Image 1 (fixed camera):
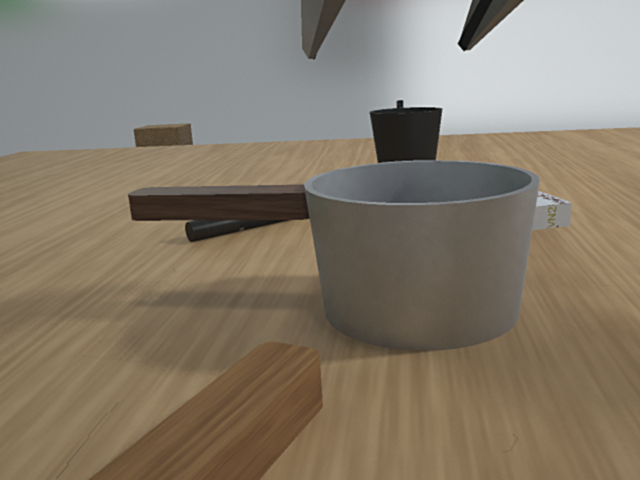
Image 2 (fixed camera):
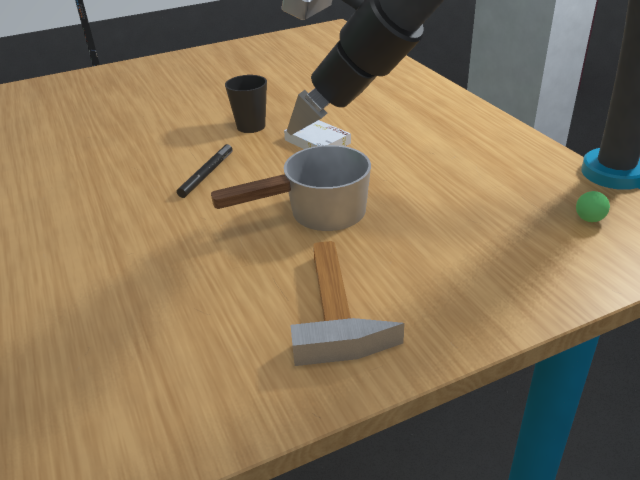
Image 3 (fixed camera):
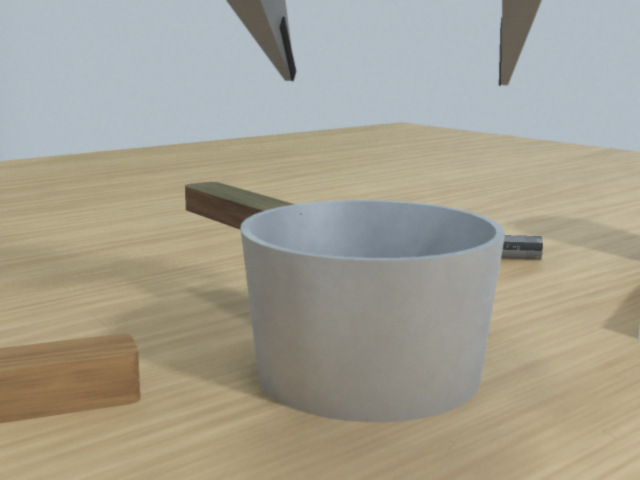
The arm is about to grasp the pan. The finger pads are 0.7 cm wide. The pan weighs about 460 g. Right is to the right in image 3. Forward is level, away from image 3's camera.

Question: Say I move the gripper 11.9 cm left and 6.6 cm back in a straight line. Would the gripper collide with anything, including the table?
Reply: No.
